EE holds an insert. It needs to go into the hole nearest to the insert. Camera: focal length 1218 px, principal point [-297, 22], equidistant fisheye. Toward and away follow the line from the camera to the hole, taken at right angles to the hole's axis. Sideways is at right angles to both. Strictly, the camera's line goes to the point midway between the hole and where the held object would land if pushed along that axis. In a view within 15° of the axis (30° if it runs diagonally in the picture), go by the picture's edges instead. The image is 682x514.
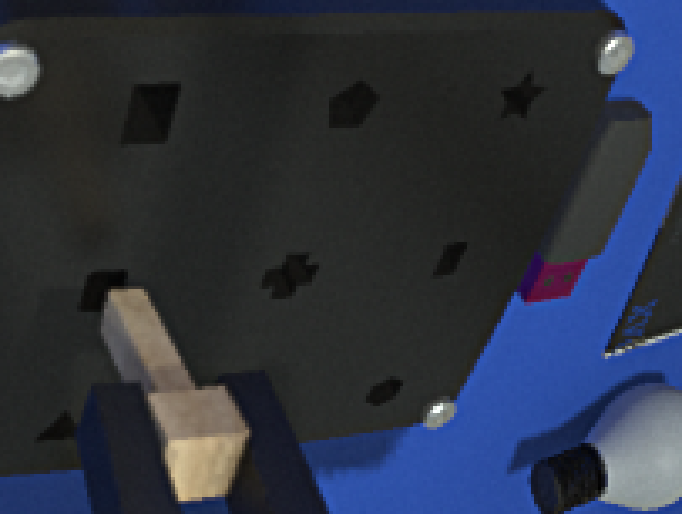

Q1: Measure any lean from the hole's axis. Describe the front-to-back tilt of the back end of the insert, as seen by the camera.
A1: Leaning toward the camera

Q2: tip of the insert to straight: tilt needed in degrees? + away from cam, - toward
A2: -7.5°

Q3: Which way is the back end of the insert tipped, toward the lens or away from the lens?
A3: Toward the lens

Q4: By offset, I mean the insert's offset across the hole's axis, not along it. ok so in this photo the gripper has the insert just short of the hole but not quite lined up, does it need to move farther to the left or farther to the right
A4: farther to the left

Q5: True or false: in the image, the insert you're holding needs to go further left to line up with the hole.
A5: True

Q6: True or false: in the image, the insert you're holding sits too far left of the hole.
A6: False

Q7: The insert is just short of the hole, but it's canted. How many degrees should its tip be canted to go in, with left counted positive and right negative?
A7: -3.7°

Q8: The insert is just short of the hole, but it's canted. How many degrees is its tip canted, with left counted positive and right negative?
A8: +3.7°

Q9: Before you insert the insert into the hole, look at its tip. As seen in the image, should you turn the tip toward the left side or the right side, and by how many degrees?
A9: The right side, 3.7 degrees

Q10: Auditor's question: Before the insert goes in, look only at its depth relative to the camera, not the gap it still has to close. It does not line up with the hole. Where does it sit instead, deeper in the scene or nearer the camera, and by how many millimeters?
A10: Nearer the camera, 3 mm

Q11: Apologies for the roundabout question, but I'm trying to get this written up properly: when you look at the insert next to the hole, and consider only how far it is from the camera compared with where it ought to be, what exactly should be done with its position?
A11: Move it farther from the camera
